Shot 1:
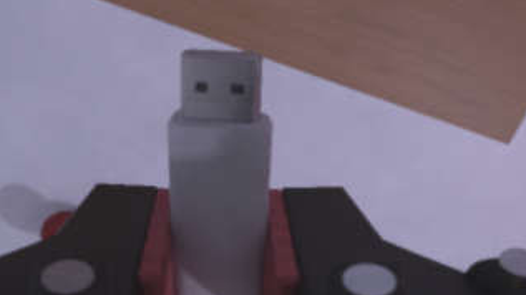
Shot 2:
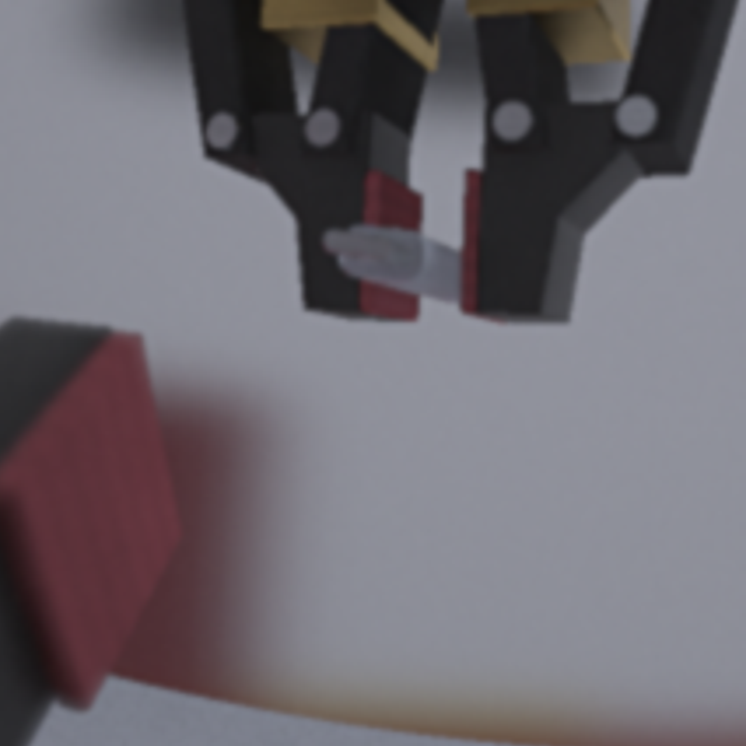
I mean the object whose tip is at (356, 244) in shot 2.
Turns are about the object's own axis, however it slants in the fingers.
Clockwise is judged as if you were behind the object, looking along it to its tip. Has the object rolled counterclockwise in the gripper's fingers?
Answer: yes

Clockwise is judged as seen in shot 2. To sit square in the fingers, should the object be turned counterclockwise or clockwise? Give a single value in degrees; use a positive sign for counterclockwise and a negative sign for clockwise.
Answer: +7

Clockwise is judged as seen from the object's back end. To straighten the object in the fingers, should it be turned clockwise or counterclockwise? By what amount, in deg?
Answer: 7 degrees clockwise
